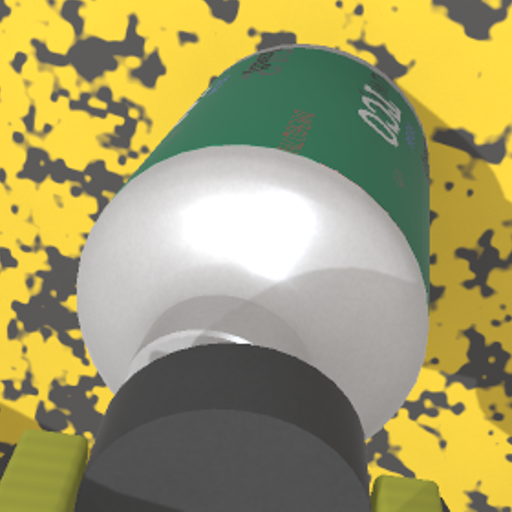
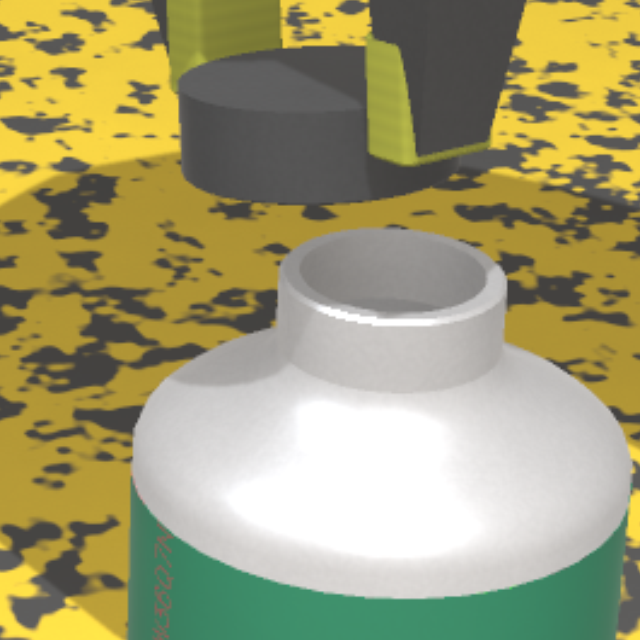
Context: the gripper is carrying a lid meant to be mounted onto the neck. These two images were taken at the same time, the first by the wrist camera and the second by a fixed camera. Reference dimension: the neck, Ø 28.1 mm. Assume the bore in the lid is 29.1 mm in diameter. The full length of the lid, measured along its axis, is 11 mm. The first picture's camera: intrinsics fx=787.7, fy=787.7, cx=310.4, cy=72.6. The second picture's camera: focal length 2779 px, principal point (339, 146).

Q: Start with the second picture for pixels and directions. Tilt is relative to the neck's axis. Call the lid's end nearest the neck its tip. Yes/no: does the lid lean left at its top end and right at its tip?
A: yes
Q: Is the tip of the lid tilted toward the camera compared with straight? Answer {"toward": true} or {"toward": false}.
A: {"toward": true}
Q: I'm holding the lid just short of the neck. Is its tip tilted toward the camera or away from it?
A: Toward the camera.
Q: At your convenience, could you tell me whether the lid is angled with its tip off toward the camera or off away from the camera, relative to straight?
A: Toward
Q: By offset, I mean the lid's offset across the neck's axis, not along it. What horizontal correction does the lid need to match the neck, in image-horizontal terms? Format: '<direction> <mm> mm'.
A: right 9.4 mm
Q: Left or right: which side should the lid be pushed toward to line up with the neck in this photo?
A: right
